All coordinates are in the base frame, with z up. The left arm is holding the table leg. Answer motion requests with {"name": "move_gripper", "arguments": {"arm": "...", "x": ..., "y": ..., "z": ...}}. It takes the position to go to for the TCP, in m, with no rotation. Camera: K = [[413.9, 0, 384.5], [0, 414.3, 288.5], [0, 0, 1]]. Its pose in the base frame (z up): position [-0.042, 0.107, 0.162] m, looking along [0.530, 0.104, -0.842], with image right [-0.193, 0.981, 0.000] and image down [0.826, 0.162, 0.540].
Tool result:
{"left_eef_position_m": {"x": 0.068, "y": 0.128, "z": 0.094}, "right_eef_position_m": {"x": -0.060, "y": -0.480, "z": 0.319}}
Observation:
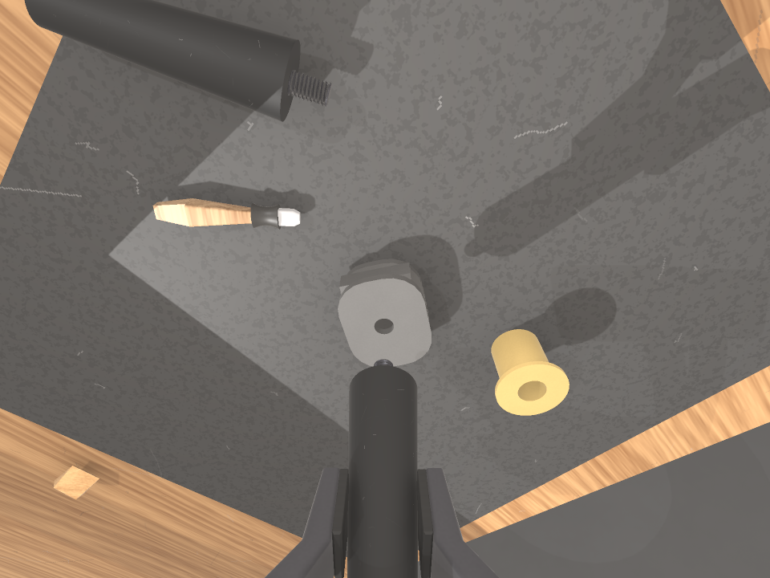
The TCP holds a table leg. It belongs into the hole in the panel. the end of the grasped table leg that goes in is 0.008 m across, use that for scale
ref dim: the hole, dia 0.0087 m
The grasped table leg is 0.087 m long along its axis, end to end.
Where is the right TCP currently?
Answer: {"x": -0.060, "y": -0.480, "z": 0.319}
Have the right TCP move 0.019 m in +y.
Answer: {"name": "move_gripper", "arguments": {"arm": "right", "x": -0.060, "y": -0.461, "z": 0.319}}
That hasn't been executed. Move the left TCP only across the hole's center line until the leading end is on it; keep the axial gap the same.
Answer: {"name": "move_gripper", "arguments": {"arm": "left", "x": 0.068, "y": 0.128, "z": 0.094}}
